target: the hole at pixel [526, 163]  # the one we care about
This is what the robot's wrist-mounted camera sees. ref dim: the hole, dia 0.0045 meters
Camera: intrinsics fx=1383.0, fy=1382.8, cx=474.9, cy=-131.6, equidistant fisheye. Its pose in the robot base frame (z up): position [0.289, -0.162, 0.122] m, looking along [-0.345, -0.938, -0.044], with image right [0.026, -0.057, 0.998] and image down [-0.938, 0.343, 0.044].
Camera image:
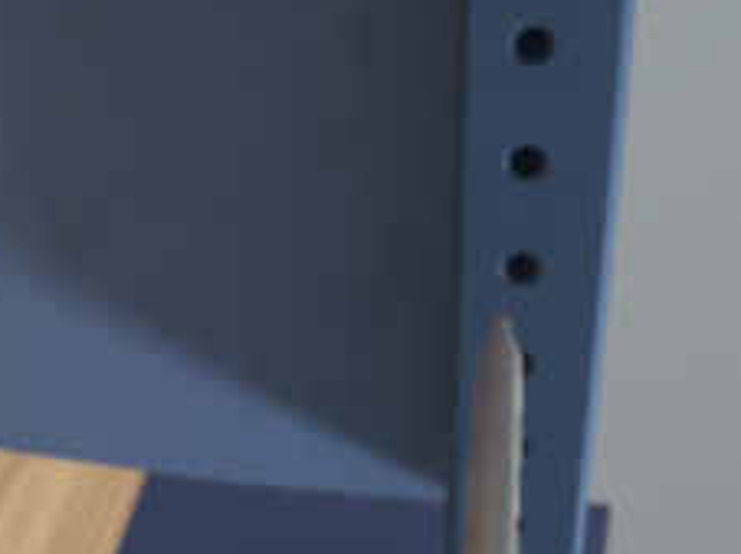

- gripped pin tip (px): [501, 313]
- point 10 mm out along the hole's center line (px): [524, 212]
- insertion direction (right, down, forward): [0.06, -0.34, 0.94]
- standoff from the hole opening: 35.7 mm
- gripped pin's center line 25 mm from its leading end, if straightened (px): [487, 514]
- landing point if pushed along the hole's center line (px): [514, 115]

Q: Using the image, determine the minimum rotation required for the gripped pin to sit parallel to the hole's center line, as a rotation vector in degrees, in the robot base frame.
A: [-1, 0, -6]

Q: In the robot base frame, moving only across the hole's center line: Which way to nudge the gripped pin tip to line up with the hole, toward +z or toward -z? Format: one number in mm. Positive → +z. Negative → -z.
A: 1.7

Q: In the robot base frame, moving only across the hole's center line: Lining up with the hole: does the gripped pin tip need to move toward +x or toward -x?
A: -x

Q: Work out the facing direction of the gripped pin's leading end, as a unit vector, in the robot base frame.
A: [0.10, -0.99, -0.01]

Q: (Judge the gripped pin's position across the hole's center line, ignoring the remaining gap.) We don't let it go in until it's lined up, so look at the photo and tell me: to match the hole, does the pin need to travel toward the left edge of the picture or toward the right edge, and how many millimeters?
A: Toward the right edge, 1.7 mm

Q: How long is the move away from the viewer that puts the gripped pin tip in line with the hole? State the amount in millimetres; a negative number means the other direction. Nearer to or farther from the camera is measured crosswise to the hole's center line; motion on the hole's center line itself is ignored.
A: 6.2

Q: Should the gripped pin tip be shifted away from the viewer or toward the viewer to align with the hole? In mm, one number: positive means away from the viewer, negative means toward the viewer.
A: 6.2

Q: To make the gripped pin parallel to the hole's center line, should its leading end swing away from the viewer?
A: yes

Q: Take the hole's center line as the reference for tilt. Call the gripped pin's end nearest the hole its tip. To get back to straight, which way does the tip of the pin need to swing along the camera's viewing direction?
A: Away from the camera
